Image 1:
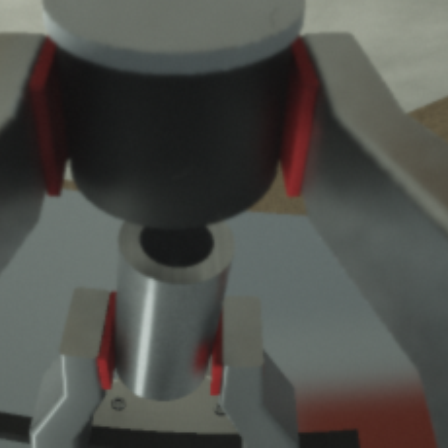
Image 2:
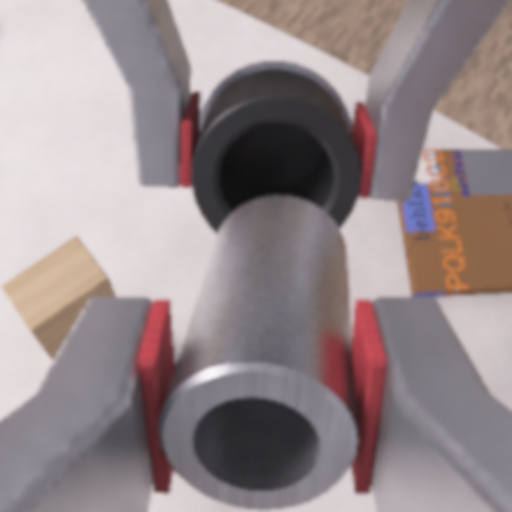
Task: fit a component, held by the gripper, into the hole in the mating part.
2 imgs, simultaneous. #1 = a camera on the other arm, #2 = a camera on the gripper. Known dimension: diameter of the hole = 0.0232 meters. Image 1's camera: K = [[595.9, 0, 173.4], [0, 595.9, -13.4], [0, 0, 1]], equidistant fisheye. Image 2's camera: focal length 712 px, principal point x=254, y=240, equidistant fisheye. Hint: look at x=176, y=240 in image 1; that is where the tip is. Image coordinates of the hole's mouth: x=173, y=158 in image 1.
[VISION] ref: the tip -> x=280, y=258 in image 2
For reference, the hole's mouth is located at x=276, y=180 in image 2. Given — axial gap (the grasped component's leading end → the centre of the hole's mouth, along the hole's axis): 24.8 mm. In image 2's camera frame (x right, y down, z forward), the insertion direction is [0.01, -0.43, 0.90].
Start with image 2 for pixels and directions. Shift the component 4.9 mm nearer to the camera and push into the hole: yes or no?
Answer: No. Tilt the component's rear end 5 degrees to the right, pivoting on its tip. Then make that move, and push it straight in.
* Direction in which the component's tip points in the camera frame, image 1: [0.08, -0.92, -0.38]
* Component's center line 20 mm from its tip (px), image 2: x=272, y=320
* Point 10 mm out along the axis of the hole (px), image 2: x=277, y=199
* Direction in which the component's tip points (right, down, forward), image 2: [0.09, -0.43, 0.90]
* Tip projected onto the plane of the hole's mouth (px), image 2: x=277, y=203
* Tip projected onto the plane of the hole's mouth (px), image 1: x=177, y=140

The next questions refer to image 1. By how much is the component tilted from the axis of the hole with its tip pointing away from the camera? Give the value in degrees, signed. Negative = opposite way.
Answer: -1

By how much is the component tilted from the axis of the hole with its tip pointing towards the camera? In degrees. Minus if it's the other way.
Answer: 1
